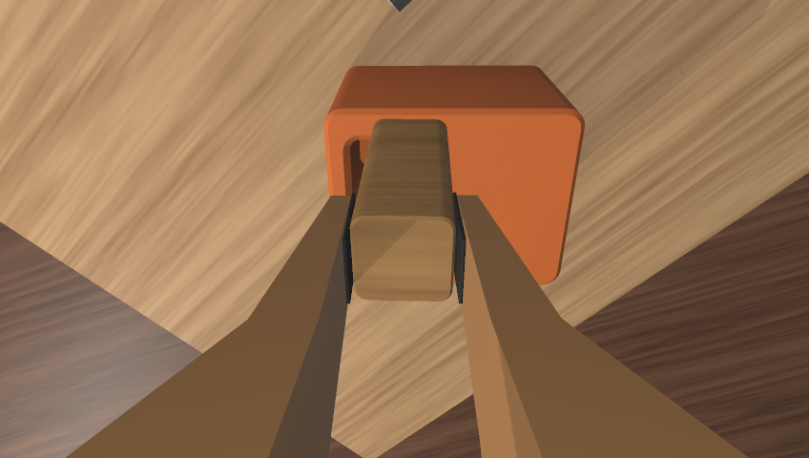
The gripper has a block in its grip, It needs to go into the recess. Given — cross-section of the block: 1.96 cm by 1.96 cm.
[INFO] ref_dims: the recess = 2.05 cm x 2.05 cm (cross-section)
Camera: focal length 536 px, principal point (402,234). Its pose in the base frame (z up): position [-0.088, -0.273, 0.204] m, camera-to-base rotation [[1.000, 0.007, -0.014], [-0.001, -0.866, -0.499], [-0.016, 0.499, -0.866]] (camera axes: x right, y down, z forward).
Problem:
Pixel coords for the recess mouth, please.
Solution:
(384,173)
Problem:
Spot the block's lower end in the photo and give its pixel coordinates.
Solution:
(409,153)
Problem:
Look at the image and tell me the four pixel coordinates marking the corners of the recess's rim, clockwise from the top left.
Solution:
(348,141), (418,141), (418,204), (352,204)
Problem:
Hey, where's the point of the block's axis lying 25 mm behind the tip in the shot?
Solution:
(407,196)
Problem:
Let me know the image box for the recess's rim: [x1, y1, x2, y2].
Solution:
[348, 141, 418, 204]
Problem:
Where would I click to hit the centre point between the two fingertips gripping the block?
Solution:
(404,221)
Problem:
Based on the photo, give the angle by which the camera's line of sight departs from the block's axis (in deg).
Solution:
23 degrees
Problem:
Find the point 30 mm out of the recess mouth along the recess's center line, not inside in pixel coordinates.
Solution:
(379,221)
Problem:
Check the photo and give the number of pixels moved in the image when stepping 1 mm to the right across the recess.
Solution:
3.3
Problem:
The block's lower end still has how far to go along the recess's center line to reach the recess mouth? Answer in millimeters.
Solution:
12.2 mm
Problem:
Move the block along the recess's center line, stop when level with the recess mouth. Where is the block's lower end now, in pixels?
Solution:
(410,137)
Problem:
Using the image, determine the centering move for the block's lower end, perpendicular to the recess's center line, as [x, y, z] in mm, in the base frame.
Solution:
[-7.7, -11.4, 0.0]
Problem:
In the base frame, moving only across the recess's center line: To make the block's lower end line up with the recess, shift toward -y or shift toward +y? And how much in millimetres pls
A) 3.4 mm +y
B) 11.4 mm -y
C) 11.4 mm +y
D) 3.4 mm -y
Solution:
B
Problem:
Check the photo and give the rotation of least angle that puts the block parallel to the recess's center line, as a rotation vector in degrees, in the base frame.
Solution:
[-2, 1, 0]
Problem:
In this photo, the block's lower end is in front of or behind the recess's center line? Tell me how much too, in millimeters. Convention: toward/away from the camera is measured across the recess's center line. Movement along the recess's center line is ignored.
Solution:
in front, 11.9 mm
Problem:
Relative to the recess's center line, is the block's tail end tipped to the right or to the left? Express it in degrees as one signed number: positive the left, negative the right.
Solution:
1
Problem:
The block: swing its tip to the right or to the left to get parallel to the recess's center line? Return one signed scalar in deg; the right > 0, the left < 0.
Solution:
-1
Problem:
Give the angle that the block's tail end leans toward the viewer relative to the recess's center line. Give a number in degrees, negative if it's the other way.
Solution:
-2
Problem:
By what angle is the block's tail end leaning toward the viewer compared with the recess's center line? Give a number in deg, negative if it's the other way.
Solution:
-2
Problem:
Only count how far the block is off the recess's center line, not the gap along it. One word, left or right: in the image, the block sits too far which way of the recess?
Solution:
right
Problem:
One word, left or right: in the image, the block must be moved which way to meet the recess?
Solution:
left
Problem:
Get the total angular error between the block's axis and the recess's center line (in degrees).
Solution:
2 degrees
